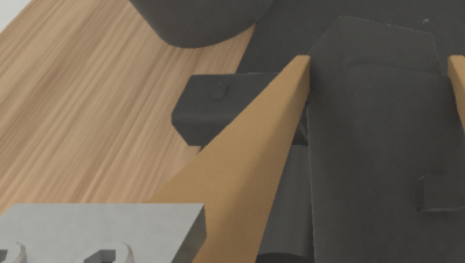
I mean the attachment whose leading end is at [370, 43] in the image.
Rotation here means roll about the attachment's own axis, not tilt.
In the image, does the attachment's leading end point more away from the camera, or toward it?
away
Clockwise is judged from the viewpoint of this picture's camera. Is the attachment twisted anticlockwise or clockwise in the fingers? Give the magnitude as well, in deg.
clockwise, 31°
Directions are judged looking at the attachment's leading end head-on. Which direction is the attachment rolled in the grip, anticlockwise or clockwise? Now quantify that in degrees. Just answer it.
anticlockwise, 31°
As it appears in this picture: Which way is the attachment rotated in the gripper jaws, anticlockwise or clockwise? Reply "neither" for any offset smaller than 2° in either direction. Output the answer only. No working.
clockwise
